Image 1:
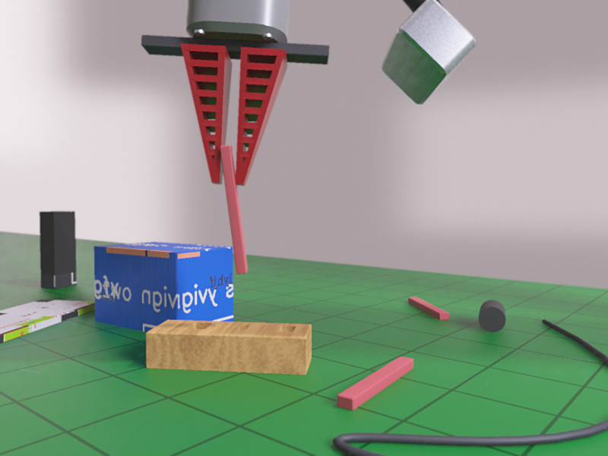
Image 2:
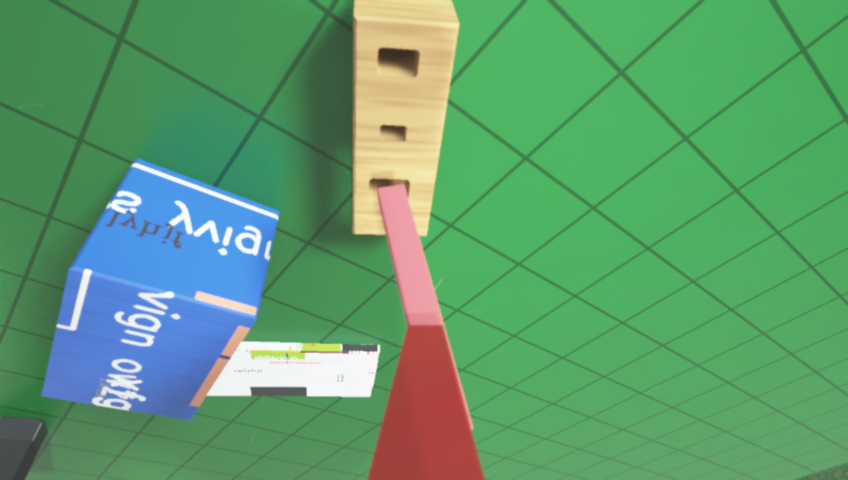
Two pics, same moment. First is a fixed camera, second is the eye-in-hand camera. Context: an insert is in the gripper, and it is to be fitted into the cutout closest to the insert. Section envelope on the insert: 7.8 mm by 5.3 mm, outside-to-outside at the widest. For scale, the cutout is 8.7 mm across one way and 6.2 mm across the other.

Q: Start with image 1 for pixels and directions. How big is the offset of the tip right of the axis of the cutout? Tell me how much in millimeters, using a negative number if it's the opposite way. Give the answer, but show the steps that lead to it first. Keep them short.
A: Tip at (242, 272), cutout at (242, 327)
Gap along the axis ≈ 29.8 mm
Pushed straight in, it lands at (242, 326)
Its miss has a component of 0.1 px left
Scale that way ≈ 1.85 px/mm
Offset = 0.1 / 1.85 = 0.1 mm
Final answer: -0.1
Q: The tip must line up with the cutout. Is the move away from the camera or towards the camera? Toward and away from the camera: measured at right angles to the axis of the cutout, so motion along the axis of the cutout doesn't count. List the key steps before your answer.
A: Image 1: tip at (242, 272), cutout at (242, 327)
Image 2: tip at (390, 191), cutout at (393, 133)
Let g be the gap along the axis, d the offset away from image 1's camera, and s the offset to the right in image 1
s ≈ -0.1 mm
In image 1 it looks 29.4 mm out along the axis: 0.97 g + 0.23 d = 29.4
In image 2 it looks -1.6 mm across the axis (right is positive): -0.99 d - 0.12 s = -1.6
Solving: g = 29.9 mm, d = 1.6 mm
Final answer: towards
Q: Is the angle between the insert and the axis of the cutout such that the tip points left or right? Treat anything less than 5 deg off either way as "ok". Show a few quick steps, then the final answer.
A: Tip at (242, 272)
50 mm back along its center line: (230, 180)
If it were straight, that would be at (242, 179)
The difference has a component of 11.7 px left
At about 1.9 px/mm, that's 11.7 / 1.9 = 6.2 mm
Its rear end leans asin(6.2 / 50) = 7° that way, so its tip points right
Final answer: right
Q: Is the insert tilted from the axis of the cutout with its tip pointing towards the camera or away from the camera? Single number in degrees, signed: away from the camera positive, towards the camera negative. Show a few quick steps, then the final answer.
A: If it were straight, the insert would be seen about 82° from end-on
It's seen about 75° from end-on
Its rear end leans 82 - 75 = 7° towards the camera, so its tip points away from the camera
Final answer: 7
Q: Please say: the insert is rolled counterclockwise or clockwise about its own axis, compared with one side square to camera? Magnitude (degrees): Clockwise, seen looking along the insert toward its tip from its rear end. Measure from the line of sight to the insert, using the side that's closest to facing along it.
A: Can't tell exactly from this view: probably between 18 deg clockwise and 15 deg counterclockwise. I'd look again from closer, or from another side.
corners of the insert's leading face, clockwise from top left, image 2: (378, 188), (402, 184), (403, 195), (379, 199)
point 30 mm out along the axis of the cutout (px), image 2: (396, 191)
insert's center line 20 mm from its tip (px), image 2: (404, 246)
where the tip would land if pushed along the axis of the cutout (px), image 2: (388, 134)
